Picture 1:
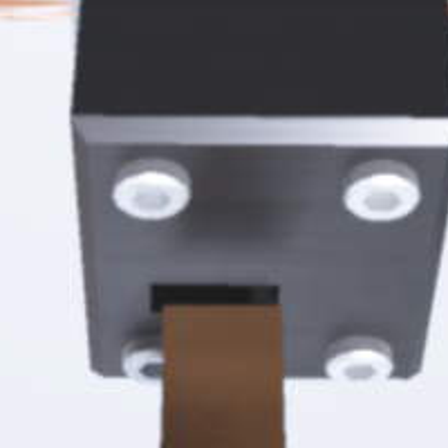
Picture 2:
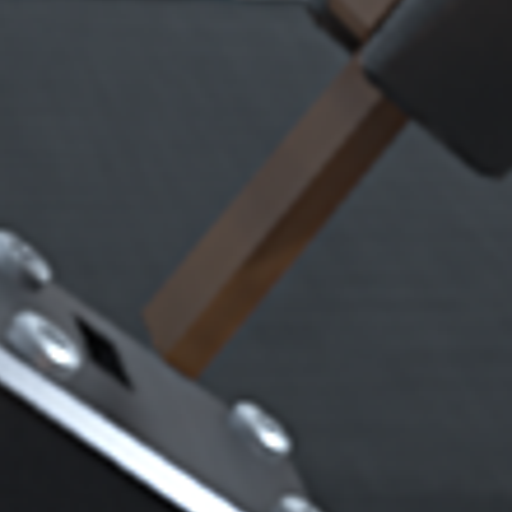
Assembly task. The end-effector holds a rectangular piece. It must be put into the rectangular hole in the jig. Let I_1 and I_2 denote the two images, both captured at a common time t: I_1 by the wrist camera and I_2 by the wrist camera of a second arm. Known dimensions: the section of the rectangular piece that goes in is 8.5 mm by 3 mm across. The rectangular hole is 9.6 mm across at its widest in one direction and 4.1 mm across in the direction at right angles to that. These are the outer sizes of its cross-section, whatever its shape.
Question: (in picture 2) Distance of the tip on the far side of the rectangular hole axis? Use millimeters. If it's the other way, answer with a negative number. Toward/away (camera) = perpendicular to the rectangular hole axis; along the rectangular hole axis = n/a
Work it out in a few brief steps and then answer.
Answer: Picture 2: tip at [164, 349], rectangular hole at [102, 351]
Picture 1: tip at [223, 313], rectangular hole at [214, 298]
Let g be the gap along the axis, d the offset away from picture 2's camera, and s the offset to the right in picture 2
s ≈ 3.3 mm
In picture 2 it looks 3.0 mm out along the axis: 0.98 g + 0.22 d = 3.0
In picture 1 it looks 0.6 mm across the axis (right is positive): -0.93 d + 0.38 s = 0.6
Solving: g = 2.9 mm, d = 0.7 mm
So: 0.7
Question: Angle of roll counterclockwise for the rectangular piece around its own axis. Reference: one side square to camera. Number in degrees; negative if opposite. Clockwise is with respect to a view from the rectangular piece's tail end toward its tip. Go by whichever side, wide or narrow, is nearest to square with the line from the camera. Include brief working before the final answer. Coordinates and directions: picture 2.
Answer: Across its tip, its midline runs from [149, 338] to [180, 360]
Square to the camera, that would run from [149, 335] to [180, 362]
So it's rolled about 23° counterclockwise
So: 23
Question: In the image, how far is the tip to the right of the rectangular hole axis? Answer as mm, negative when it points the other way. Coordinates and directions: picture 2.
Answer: 3.3
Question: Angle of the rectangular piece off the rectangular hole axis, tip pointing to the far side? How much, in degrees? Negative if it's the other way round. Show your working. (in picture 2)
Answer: If it were straight, the rectangular piece would be seen about 79° from end-on
It's seen about 79° from end-on
Its tail end leans 79 - 79 = 0°
So: 0
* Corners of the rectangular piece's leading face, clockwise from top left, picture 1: [163, 302], [282, 302], [281, 323], [164, 323]
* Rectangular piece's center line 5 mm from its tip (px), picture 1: [223, 382]
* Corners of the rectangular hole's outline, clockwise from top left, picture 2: [71, 310], [114, 341], [135, 394], [90, 362]
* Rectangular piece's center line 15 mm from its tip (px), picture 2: [298, 188]
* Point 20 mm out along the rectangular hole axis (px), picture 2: [280, 136]
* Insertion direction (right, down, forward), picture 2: [-0.63, 0.77, 0.08]
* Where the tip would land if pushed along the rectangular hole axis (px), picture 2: [139, 380]
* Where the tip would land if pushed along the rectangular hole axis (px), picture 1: [223, 275]
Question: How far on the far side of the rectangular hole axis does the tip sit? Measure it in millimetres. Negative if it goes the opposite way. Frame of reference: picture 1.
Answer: -3.3
